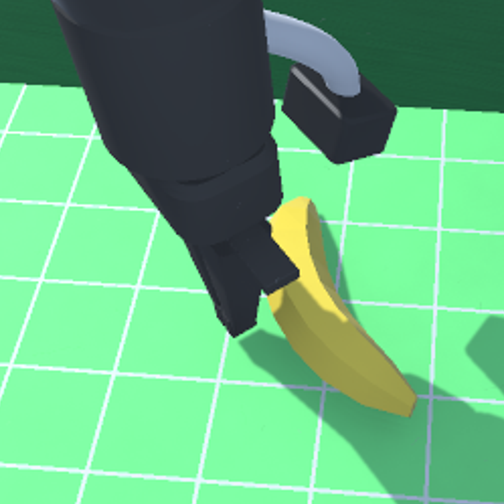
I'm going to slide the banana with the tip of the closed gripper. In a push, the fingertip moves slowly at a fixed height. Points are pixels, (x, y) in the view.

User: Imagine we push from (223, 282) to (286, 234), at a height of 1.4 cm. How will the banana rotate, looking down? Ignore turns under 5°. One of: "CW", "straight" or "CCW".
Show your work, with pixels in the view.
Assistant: In the view, it goes mostly right.
The center of mass is at (317, 301).
The push's line passes above the center of mass.
Pushing right, above the center of mass, turns it clockwise.
Answer: CW
